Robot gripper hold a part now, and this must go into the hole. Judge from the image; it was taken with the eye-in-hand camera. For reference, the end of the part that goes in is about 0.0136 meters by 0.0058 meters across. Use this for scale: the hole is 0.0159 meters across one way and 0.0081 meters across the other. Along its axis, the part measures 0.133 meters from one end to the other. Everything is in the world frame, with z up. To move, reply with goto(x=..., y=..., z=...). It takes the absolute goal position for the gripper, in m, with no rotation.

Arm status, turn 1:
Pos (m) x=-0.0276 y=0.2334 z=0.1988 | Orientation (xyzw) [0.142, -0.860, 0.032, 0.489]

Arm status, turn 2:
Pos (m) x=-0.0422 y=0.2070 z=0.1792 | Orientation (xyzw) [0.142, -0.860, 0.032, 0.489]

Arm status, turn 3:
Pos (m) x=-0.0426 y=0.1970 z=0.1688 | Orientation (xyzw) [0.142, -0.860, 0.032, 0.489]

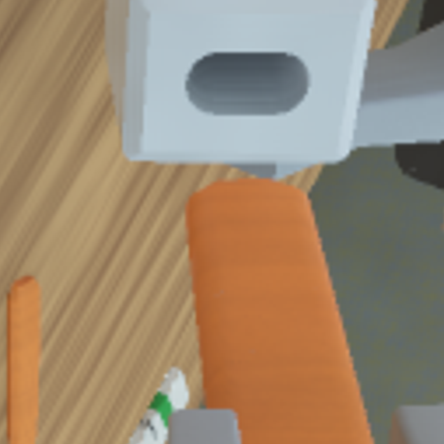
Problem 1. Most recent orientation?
[0.142, -0.860, 0.032, 0.489]

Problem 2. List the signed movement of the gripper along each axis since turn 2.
x=-0.0004 y=-0.0100 z=-0.0104
